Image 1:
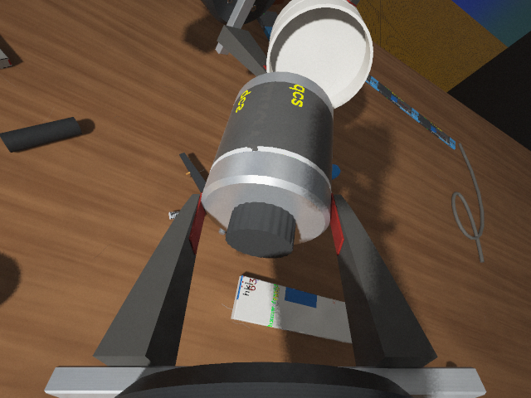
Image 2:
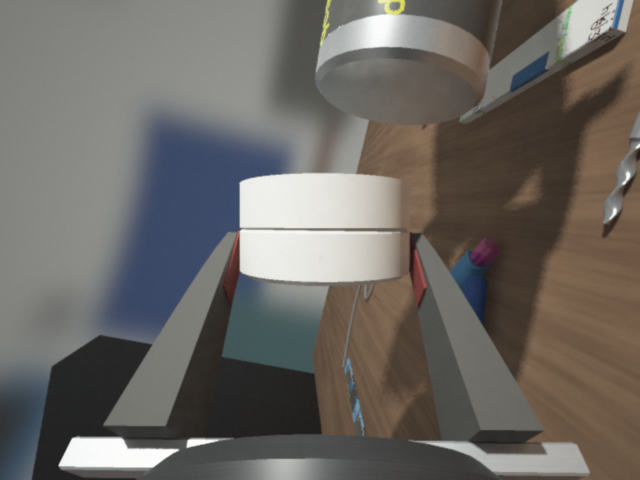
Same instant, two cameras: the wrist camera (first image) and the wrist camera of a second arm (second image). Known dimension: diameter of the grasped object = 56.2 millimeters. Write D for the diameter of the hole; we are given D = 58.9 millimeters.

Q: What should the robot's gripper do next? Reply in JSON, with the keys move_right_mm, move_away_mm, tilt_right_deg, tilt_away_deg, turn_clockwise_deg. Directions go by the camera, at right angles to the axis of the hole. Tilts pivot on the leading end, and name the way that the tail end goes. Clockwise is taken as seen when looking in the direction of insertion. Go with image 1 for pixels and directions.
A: {"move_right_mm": 21.2, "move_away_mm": -13.2, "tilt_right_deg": 6, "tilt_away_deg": -7, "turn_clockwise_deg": 0}
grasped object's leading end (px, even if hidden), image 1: (283, 116)
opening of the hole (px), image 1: (318, 66)
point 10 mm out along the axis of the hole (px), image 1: (319, 74)
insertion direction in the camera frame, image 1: [0.06, -0.76, 0.65]
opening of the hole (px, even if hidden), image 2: (324, 187)
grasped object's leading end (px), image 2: (394, 99)
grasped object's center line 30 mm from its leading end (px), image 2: (409, 10)
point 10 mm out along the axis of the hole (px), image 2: (325, 160)
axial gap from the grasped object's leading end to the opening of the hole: 0.0294 m
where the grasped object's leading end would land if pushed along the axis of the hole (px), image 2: (393, 184)
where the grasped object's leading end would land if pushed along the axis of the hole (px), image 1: (284, 90)

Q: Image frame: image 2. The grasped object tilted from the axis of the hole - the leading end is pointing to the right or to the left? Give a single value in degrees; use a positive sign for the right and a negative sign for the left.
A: -9
